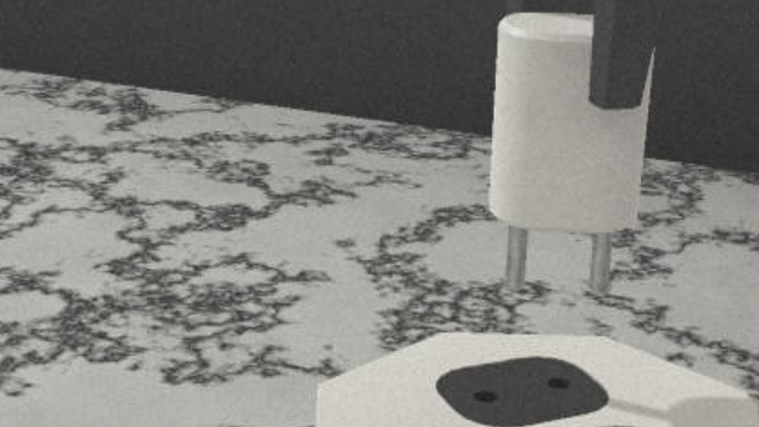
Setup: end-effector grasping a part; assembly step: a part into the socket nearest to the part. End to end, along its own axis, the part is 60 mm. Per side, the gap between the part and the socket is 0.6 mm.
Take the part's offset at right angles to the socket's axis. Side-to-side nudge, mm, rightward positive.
-6 mm

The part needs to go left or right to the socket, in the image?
Left

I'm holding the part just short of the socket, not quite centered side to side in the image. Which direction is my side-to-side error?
Rightward.

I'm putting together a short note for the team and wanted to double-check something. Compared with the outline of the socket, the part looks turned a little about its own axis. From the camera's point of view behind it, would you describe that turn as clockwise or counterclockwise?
Clockwise

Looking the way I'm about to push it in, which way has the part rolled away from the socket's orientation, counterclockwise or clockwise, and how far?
Clockwise, 25°.

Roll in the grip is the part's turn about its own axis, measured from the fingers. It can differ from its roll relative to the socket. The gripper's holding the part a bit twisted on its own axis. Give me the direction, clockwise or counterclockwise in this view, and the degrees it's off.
Clockwise, 25°

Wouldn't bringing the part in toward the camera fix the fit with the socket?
Yes

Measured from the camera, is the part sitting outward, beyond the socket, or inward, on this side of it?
Outward

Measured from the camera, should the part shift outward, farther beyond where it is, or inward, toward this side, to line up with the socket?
Inward
